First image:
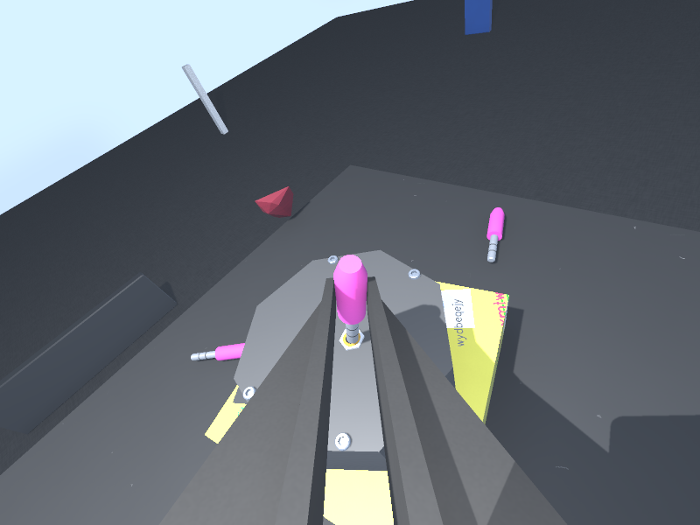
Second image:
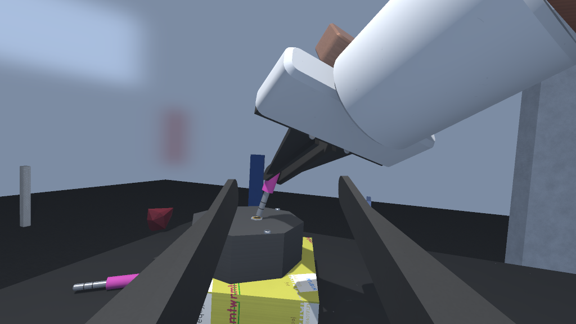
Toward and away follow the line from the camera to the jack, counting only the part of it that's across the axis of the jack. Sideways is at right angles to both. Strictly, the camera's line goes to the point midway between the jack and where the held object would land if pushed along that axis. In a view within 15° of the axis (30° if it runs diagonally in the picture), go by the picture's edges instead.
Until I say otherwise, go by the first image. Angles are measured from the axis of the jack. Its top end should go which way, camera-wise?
Away from the camera.
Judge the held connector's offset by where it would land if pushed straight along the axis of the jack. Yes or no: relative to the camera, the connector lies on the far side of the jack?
No
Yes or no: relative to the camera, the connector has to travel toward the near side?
No
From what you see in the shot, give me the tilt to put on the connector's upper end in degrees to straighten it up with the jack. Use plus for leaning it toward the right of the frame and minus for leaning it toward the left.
-11°
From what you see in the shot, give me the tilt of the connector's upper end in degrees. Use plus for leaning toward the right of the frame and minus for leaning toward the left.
11°
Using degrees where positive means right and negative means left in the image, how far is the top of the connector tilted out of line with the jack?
11°
